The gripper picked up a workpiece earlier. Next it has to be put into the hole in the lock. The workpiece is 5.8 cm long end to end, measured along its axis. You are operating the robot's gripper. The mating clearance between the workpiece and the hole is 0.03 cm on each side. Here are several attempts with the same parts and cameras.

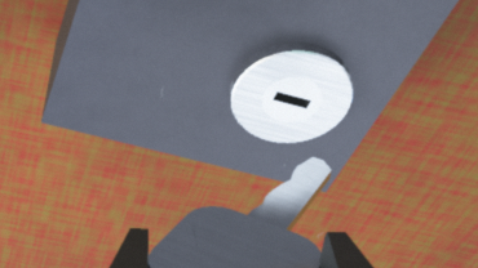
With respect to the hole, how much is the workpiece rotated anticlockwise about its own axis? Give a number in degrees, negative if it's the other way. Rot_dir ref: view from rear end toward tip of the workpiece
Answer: 18
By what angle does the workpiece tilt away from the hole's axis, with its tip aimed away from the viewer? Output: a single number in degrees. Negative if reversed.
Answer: 24
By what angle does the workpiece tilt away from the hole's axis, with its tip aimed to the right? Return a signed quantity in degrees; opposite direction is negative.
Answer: 24
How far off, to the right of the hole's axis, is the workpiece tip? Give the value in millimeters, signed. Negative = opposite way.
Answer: 3
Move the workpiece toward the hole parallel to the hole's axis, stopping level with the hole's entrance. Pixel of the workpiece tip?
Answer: (306, 112)

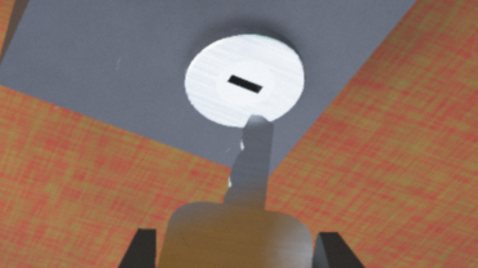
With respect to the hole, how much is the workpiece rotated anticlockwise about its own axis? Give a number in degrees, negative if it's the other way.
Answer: 25
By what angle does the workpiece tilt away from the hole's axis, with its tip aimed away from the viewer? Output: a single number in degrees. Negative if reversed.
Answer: 6
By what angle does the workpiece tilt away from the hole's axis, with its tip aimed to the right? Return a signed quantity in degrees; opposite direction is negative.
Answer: 9
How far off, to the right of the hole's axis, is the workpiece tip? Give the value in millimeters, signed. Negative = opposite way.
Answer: 2
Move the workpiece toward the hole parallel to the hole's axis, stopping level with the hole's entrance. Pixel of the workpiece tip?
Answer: (250, 76)

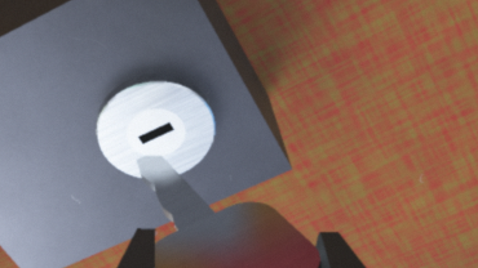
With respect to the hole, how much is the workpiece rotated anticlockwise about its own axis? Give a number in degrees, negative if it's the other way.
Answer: -15
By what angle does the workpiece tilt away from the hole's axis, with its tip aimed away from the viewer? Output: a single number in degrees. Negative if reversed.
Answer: 9
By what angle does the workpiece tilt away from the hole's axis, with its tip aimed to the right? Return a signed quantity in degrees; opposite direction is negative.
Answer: -20
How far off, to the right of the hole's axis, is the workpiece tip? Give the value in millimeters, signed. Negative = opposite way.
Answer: -4
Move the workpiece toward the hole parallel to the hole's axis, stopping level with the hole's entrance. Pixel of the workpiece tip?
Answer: (140, 133)

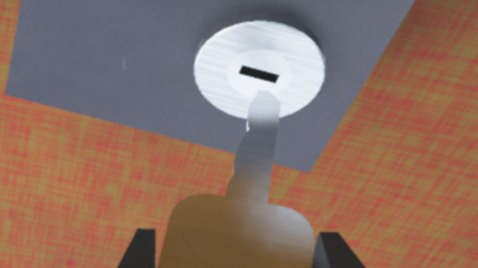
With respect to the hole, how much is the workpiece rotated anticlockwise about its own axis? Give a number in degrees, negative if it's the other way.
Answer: 15
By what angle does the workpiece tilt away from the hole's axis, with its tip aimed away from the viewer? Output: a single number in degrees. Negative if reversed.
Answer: -2
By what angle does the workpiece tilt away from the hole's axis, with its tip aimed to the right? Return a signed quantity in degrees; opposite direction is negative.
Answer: 7
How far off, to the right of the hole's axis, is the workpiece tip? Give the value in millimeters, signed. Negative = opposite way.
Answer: 1
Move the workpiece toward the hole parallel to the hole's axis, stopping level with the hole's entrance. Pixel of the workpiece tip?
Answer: (263, 80)

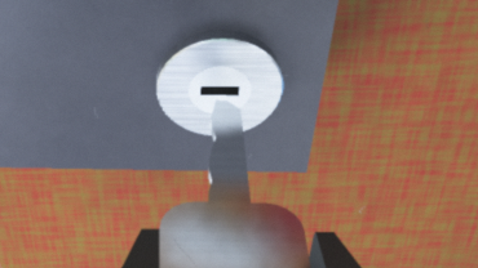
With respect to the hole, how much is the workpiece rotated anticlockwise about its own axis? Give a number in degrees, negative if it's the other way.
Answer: 0
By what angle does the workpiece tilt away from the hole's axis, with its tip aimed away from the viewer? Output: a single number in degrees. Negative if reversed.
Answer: 0
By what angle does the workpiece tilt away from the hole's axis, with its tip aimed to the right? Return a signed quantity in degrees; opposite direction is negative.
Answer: 0
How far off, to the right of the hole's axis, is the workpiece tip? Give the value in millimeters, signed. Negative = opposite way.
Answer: 0
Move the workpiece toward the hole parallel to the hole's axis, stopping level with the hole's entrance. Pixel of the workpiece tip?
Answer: (219, 90)

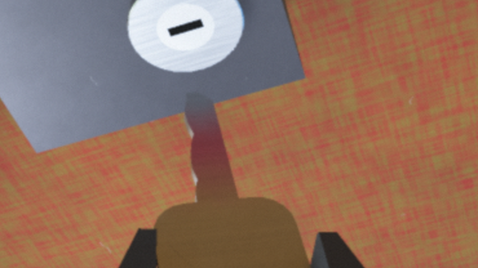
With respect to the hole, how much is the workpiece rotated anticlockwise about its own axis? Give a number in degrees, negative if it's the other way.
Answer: -20
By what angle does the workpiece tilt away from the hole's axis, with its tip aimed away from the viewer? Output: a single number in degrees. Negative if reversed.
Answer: -3
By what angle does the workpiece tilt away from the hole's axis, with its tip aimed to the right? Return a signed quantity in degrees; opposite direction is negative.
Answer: -6
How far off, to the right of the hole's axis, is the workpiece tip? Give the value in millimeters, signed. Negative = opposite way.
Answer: 0
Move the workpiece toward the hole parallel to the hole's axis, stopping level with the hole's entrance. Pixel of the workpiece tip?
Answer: (185, 27)

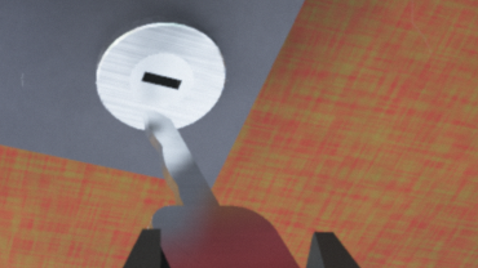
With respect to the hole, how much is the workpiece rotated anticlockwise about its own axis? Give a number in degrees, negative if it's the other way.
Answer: 0
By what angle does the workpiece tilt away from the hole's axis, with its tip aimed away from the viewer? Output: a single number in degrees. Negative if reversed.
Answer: -6
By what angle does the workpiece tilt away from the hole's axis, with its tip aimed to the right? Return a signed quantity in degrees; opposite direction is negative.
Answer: -14
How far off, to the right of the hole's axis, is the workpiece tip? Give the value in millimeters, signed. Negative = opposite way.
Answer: -4
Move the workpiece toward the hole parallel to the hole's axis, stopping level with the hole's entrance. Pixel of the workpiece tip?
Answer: (147, 105)

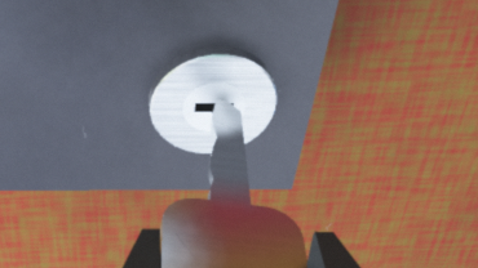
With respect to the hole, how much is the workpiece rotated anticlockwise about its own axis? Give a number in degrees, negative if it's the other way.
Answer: -5
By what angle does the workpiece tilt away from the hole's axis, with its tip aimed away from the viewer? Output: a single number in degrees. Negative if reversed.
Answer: -1
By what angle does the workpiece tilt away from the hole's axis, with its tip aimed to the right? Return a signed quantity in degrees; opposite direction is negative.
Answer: 5
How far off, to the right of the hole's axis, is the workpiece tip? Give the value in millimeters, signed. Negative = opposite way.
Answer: 2
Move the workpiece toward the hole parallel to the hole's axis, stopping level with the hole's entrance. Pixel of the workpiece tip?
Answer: (220, 102)
